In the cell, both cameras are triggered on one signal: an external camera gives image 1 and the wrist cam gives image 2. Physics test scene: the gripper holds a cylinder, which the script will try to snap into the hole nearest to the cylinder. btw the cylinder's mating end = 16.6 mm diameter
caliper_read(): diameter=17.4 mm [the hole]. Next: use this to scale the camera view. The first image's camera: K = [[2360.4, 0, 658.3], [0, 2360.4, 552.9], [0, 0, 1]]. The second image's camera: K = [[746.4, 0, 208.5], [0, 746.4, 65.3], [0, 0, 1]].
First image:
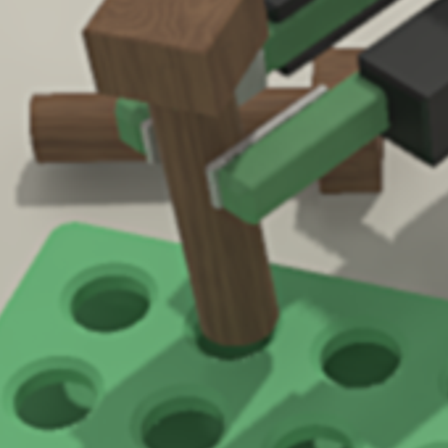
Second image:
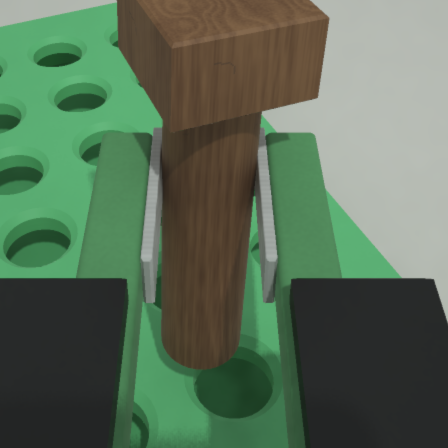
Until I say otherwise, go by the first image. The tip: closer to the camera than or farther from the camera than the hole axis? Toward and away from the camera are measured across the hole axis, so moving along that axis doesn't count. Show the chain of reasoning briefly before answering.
The first image: tip at (239, 317), hole at (233, 324)
The second image: tip at (200, 334), hole at (233, 375)
Let g be the gap along the axis, d the offset away from the first image's camera, and s the offset to the right in the first image
s ≈ 1.6 mm
In the first image it looks 1.2 mm out along the axis: 0.7 g + 0.72 d = 1.2
In the second image it looks 7.6 mm out along the axis: 0.56 g - 0.45 d - 0.7 s = 7.6
Solving: g = 9.5 mm, d = -7.6 mm
Answer: Closer
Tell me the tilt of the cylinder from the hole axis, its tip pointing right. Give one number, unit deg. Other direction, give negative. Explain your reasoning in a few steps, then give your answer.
Tip at (239, 317)
50 mm back along its center line: (199, 132)
If it were straight, that would be at (206, 137)
The difference has a component of 6.0 px left
At about 5.27 px/mm, that's 6.0 / 5.27 = 1.1 mm
Its tail end leans asin(1.1 / 50) = 1° that way, so its tip points right
Answer: 1
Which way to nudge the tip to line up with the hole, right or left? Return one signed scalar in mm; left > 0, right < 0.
1.6
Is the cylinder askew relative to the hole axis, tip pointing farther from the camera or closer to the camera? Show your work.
Tip at (239, 317)
50 mm back along its center line: (199, 132)
If it were straight, that would be at (206, 137)
The difference has a component of 5.5 px farther from the camera
At about 3.51 px/mm, that's 5.5 / 3.51 = 1.6 mm
Its tail end leans asin(1.6 / 50) = 2° that way, so its tip points closer to the camera
Answer: Closer
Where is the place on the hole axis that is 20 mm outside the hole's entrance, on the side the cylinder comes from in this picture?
(220, 257)
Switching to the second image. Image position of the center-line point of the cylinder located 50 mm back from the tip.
(209, 151)
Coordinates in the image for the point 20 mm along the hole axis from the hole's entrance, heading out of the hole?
(235, 314)
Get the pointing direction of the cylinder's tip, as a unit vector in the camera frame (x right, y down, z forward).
[-0.04, 0.83, 0.55]
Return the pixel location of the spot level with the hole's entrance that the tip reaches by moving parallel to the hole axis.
(200, 362)
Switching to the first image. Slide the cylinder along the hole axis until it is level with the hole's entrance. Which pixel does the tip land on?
(245, 348)
